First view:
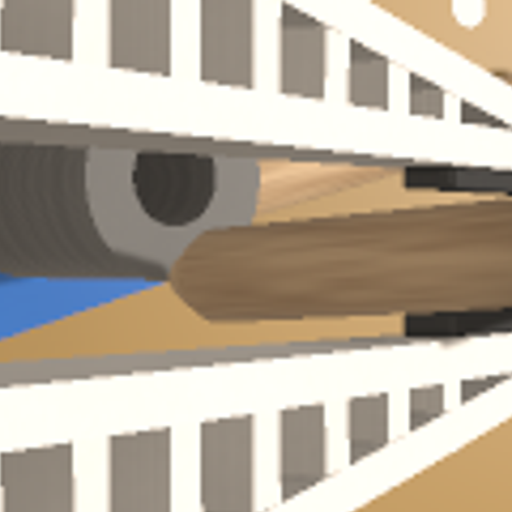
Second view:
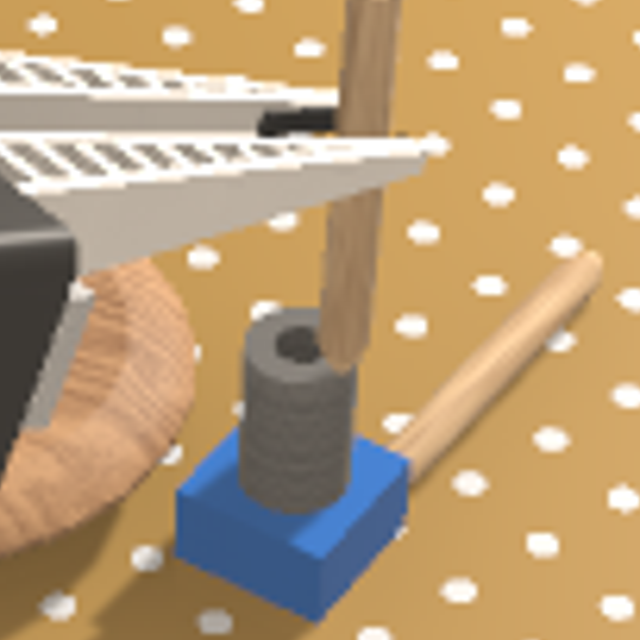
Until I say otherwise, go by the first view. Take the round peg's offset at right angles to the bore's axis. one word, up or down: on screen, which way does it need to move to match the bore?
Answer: up
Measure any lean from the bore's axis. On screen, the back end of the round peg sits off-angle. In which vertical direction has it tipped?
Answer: Up
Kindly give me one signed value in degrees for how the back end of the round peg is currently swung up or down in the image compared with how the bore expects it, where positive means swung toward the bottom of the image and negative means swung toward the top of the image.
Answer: -3°
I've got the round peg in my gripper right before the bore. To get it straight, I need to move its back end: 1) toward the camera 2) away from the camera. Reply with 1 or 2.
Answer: 1
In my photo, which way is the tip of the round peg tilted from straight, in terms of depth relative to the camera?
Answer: Toward the camera
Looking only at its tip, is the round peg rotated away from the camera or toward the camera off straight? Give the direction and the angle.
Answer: Toward the camera, 5°
